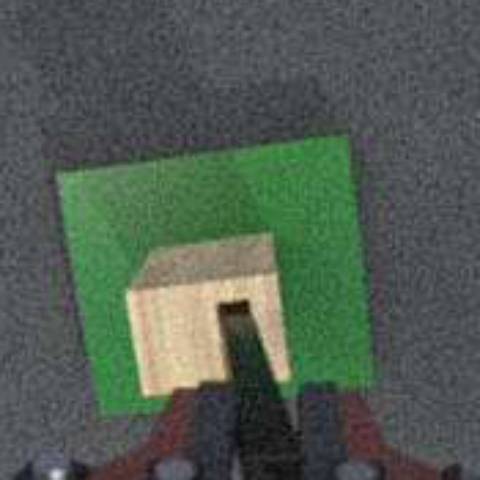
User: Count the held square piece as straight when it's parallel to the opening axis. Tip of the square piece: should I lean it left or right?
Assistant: Right.
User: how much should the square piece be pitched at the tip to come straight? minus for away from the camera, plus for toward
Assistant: +3°
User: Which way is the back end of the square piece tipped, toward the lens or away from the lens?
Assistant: Toward the lens
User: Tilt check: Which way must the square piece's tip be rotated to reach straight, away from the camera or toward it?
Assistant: The tip must be rotated 3° toward the camera.
